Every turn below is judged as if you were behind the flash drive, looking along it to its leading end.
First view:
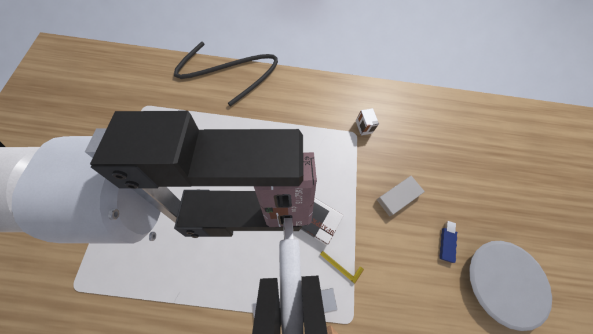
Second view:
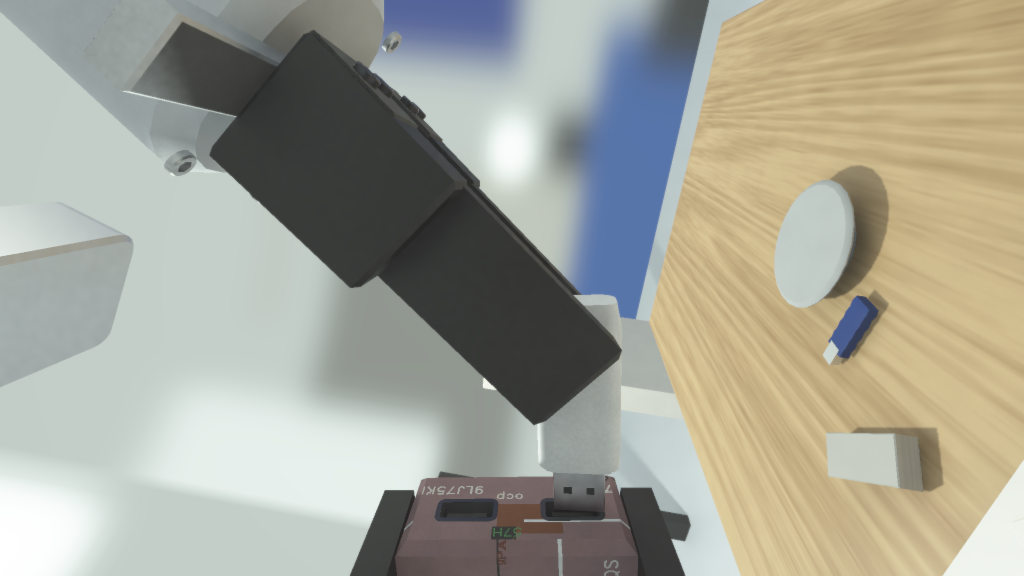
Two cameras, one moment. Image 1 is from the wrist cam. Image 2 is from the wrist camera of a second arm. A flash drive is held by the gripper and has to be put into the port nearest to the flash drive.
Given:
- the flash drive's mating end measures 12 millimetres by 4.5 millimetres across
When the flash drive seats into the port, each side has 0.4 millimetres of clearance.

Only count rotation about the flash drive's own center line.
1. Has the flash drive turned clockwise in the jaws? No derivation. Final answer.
Yes
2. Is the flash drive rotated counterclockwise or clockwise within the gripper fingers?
Clockwise
